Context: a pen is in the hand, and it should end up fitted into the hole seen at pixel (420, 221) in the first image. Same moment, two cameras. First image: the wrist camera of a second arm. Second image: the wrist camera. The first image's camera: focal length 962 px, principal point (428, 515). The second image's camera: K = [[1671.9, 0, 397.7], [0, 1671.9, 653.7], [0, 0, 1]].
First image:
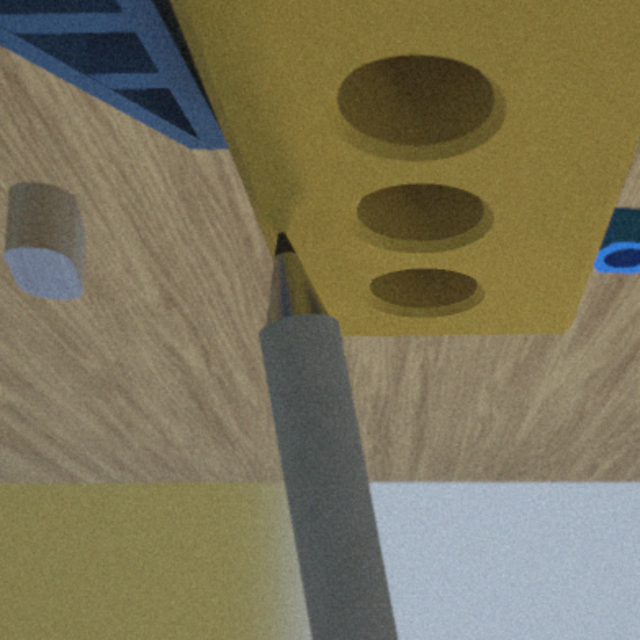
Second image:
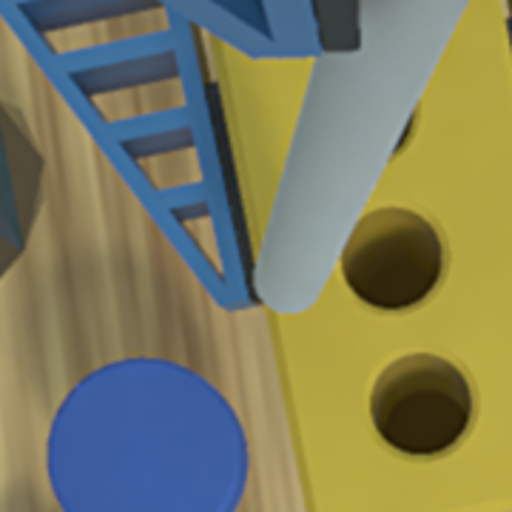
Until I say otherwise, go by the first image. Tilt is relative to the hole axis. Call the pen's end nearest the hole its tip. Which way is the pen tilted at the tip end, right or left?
Left

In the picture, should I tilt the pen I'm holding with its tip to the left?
No

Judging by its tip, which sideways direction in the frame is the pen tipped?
Left

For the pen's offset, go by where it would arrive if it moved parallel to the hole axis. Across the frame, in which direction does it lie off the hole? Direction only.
left

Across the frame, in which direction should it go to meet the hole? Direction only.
right

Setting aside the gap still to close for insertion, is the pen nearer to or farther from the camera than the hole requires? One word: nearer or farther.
farther
